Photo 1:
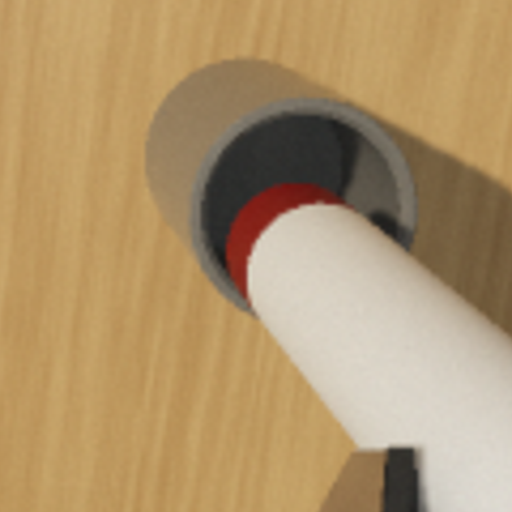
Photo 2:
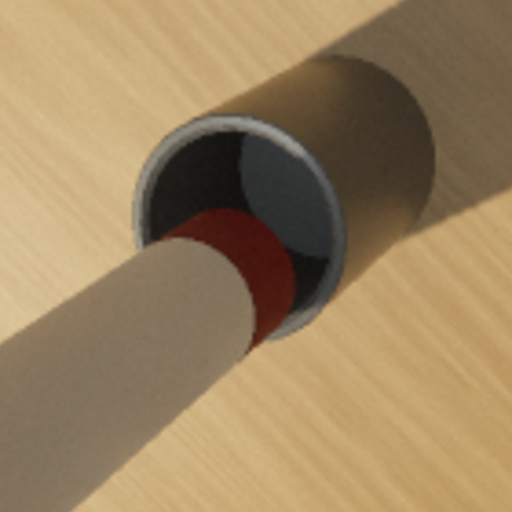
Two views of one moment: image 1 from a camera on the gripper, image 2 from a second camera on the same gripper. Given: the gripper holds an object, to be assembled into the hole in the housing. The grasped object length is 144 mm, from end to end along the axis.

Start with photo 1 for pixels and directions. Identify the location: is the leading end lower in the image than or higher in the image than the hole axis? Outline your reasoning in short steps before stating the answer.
Leading end at (294, 250), hole at (306, 215)
Gap along the axis ≈ 4.7 mm
Pushed straight in, it lands at (286, 241)
Its miss has a component of 25.0 px toward the bottom of the picture
Scale that way ≈ 7.54 px/mm
Offset = 25.0 / 7.54 = 3.3 mm
Answer: Lower
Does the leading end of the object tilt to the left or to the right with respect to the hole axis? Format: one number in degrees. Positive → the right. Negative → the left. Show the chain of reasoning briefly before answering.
Leading end at (294, 250)
50 mm back along its center line: (399, 358)
If it were straight, that would be at (400, 358)
The difference has a component of 1.2 px to the left
At about 9.44 px/mm, that's 1.2 / 9.44 = 0.1 mm
Its tail end leans asin(0.1 / 50) = 0° that way
Answer: 0
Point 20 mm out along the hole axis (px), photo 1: (343, 249)
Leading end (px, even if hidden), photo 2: (232, 275)
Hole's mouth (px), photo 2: (235, 233)
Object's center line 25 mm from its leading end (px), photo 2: (148, 340)
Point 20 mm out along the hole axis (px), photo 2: (170, 278)
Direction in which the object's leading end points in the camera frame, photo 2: [0.42, -0.46, 0.79]
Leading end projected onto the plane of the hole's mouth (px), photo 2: (246, 264)
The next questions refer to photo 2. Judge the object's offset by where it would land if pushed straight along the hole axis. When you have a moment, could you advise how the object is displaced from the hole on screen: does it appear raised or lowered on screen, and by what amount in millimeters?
Lowered, 4.0 mm
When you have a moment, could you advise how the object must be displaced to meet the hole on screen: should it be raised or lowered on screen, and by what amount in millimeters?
Raised, 4.0 mm
